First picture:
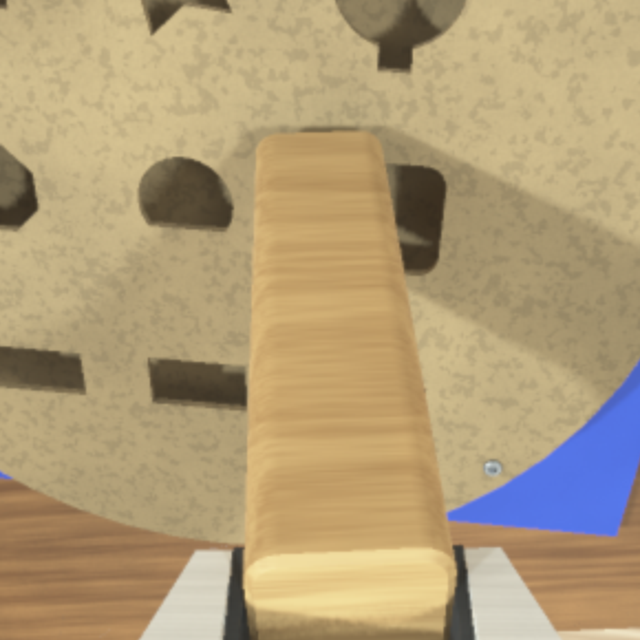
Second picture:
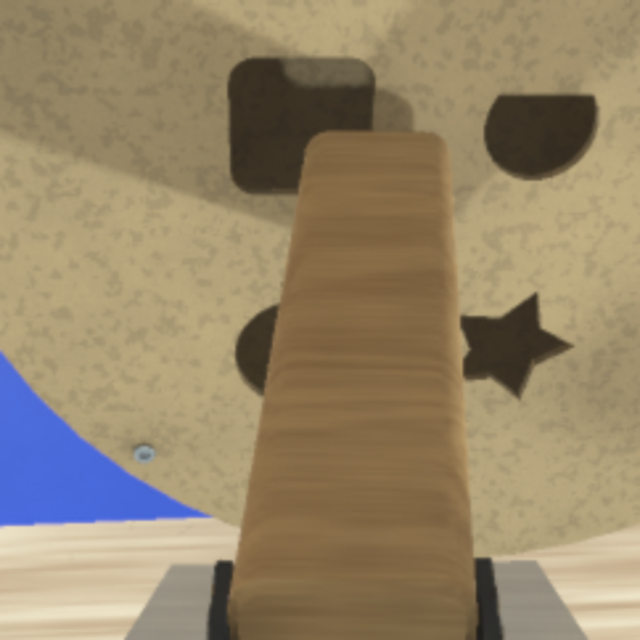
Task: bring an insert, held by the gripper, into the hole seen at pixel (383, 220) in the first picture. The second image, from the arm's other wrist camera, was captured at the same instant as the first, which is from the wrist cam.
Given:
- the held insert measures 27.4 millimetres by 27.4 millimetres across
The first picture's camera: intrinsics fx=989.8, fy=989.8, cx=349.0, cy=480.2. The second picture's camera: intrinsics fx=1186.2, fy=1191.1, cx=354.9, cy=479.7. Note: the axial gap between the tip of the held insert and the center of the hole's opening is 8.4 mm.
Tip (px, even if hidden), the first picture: (320, 189)
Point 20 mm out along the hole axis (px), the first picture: (377, 261)
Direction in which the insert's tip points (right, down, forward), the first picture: [-0.06, -0.69, 0.72]
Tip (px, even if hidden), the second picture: (377, 197)
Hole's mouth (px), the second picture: (301, 128)
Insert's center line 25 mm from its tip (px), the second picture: (374, 260)
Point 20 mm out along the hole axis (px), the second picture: (310, 178)
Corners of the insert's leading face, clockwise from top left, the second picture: (311, 134), (444, 135), (440, 256), (315, 255)
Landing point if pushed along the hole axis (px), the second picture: (372, 177)
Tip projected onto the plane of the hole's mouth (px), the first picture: (324, 173)

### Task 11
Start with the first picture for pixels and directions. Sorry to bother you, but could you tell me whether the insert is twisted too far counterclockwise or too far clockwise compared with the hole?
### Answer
Counterclockwise

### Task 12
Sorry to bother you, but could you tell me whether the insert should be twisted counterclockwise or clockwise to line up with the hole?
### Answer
Clockwise

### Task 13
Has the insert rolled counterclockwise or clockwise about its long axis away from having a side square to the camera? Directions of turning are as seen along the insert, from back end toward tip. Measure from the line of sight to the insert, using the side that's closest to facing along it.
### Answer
Clockwise

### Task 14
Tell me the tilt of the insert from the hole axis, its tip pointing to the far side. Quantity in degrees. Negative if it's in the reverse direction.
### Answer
-1

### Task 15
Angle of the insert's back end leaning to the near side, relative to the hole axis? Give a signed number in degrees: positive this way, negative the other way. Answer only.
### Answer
-1

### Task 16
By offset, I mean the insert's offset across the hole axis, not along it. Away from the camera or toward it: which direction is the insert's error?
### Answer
Toward the camera.

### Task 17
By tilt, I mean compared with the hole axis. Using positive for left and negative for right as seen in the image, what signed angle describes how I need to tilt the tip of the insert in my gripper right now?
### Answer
-9°

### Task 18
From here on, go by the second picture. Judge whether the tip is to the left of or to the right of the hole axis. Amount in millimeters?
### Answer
Right, 11.5 mm

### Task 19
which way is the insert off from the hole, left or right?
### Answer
right
